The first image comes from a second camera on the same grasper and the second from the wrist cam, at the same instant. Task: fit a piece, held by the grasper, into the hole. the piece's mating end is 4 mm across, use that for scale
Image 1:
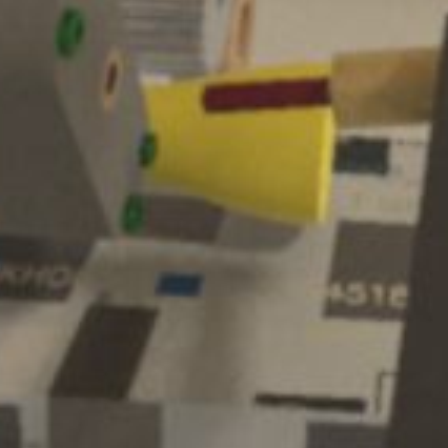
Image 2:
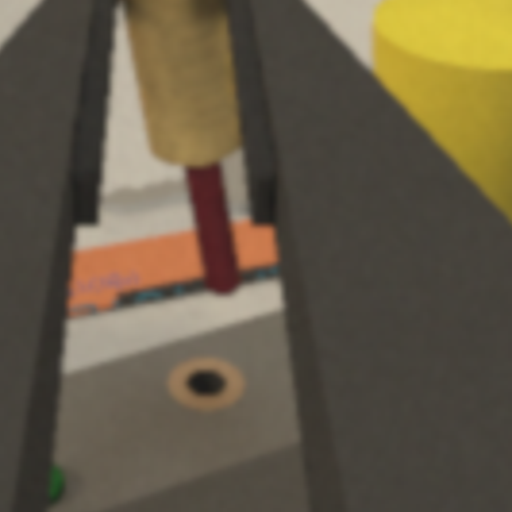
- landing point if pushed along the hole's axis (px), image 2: [224, 386]
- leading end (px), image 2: [224, 288]
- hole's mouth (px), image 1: [111, 78]

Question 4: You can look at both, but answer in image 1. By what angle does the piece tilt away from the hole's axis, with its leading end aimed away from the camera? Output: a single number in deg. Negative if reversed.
5

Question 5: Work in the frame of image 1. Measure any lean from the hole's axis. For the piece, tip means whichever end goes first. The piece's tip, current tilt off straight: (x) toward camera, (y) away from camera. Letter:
y
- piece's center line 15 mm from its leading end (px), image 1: [314, 92]
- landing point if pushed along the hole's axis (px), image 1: [110, 93]
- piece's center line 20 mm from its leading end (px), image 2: [194, 122]

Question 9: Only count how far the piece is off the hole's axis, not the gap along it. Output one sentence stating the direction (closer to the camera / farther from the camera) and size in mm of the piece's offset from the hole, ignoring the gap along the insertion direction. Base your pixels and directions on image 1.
The piece is 0.8 mm farther from the camera.
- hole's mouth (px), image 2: [206, 383]
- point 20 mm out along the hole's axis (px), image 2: [205, 224]
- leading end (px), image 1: [203, 99]
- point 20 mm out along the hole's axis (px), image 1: [260, 88]
